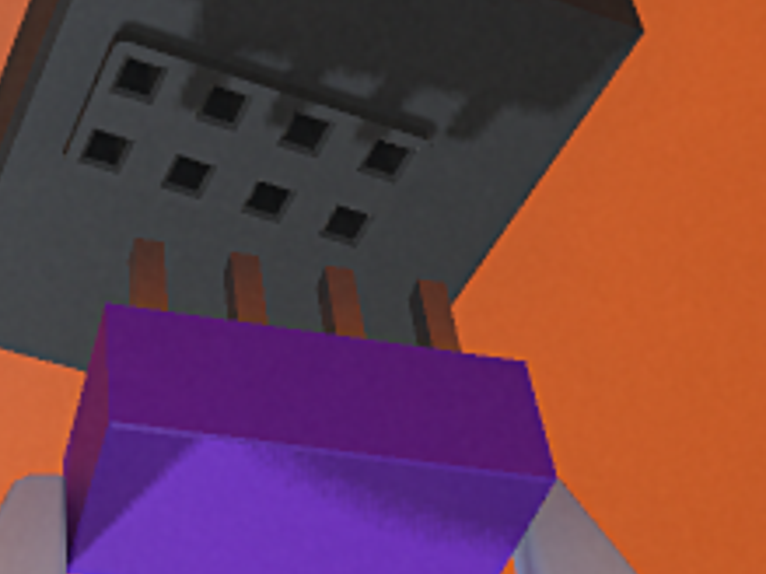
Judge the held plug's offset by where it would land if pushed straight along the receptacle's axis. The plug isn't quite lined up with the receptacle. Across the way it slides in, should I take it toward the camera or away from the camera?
toward

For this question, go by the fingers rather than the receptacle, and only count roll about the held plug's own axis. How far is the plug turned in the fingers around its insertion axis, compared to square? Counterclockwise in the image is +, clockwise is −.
-10°

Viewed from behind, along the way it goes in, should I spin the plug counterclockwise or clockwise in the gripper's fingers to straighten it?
counterclockwise

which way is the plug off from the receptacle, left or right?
right

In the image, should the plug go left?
Yes

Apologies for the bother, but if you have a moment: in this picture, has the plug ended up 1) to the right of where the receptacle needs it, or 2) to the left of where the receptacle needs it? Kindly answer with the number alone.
1

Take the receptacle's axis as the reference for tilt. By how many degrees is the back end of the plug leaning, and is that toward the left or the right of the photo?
2°, toward the right.

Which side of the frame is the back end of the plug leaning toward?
Right

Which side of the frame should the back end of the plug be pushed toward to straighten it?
Left

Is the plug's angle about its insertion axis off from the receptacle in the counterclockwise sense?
Yes.

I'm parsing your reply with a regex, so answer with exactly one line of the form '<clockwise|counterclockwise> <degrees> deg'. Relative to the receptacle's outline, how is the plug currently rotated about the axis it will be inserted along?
counterclockwise 9 deg
